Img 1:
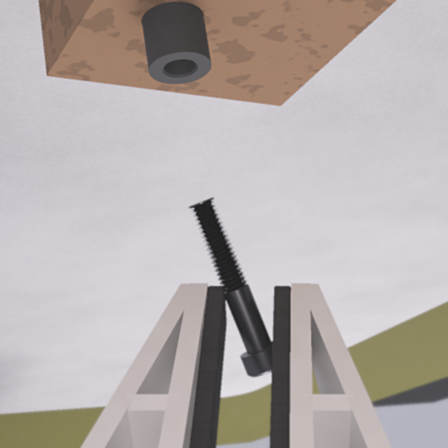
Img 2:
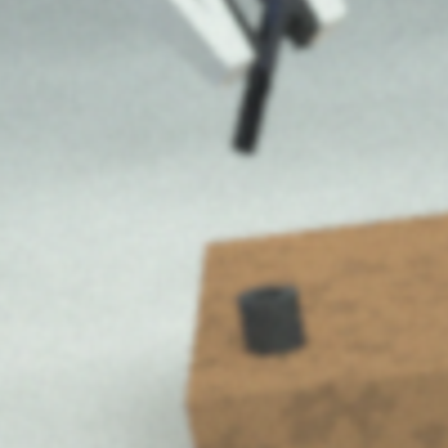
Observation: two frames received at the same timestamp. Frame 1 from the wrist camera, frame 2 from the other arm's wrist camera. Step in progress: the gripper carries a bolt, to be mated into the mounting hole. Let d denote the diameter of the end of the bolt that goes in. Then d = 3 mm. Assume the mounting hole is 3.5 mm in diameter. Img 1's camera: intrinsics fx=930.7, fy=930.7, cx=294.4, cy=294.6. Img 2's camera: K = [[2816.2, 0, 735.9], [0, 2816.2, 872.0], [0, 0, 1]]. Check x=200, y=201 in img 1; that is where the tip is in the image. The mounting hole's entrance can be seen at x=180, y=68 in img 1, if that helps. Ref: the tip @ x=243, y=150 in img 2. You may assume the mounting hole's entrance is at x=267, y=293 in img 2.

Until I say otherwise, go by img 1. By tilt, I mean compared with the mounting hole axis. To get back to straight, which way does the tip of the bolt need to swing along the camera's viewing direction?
Away from the camera

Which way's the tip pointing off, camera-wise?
Toward the camera.

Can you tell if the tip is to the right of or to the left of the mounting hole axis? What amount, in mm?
0.1 mm right

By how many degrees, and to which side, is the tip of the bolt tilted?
13° to the left

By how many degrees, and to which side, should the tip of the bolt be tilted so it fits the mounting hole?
13° to the right
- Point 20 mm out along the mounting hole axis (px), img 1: x=205, y=240
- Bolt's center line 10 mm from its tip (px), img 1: x=236, y=289
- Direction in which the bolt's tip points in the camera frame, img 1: [-0.36, -0.92, -0.13]
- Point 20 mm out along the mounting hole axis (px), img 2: x=235, y=109
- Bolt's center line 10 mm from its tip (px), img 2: x=263, y=63
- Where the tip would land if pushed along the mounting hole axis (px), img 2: x=267, y=293
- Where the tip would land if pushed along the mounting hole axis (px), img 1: x=181, y=68
